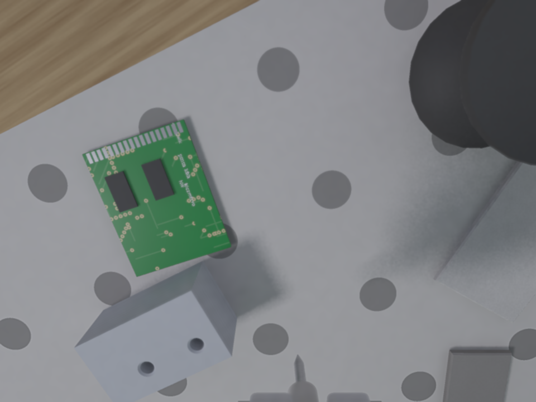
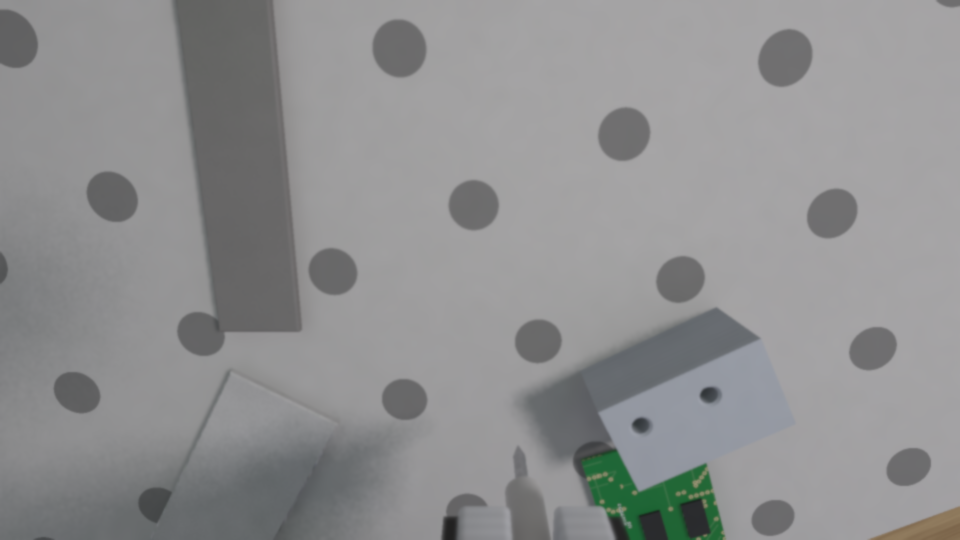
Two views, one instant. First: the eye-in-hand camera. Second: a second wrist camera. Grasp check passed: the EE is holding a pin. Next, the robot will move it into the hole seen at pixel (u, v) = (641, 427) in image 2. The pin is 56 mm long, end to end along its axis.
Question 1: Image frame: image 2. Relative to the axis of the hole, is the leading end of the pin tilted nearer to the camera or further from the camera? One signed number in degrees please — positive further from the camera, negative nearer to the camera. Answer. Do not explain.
0
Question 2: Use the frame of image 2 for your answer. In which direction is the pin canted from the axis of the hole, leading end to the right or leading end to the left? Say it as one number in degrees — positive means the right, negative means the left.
0
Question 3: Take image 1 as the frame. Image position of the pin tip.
(297, 355)
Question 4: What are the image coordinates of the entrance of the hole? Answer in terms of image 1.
(196, 345)
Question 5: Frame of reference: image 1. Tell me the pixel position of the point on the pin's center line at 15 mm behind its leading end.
(301, 387)
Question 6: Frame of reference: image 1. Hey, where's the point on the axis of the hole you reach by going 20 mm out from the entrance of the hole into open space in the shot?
(184, 386)
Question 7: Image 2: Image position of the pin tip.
(517, 446)
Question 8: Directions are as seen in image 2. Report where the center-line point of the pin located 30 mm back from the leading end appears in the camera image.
(528, 535)
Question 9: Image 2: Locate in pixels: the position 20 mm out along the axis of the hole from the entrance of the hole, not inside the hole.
(668, 475)
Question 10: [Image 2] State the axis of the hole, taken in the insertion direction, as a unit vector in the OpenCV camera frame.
[0.00, -0.25, 0.97]
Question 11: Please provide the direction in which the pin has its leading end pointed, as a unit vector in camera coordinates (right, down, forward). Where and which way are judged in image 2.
[0.00, -0.25, 0.97]
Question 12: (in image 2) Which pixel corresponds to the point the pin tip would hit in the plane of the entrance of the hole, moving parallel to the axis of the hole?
(516, 430)
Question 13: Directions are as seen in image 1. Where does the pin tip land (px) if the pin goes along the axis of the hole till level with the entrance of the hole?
(296, 342)
